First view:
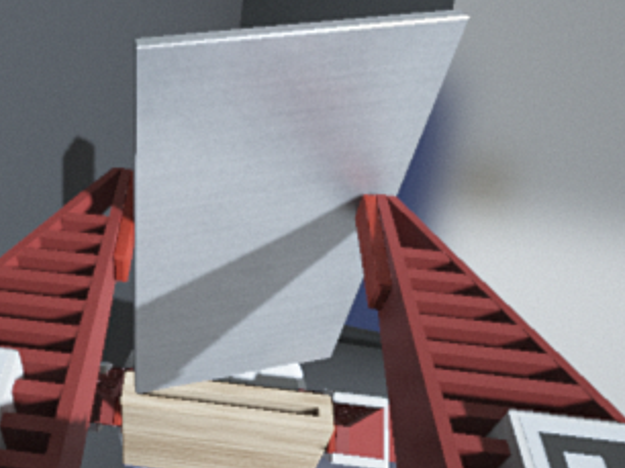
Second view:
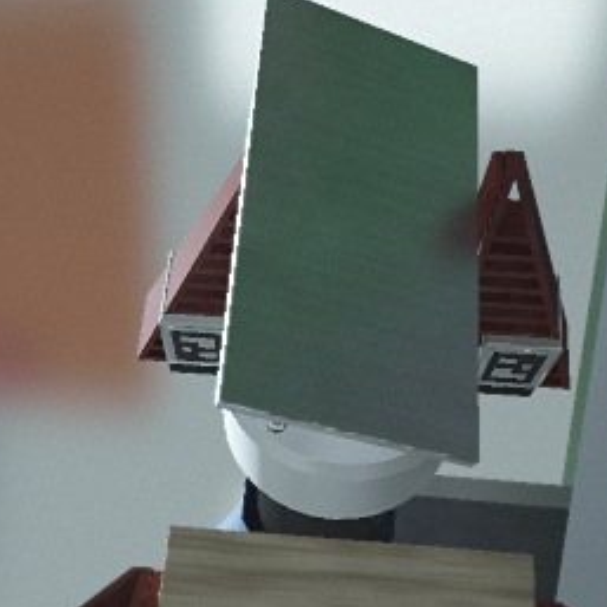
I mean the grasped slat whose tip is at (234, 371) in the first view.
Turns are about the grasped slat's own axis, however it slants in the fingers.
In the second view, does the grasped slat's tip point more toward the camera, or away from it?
Toward

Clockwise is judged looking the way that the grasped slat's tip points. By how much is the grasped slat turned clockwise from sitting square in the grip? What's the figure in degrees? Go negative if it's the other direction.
-18.5
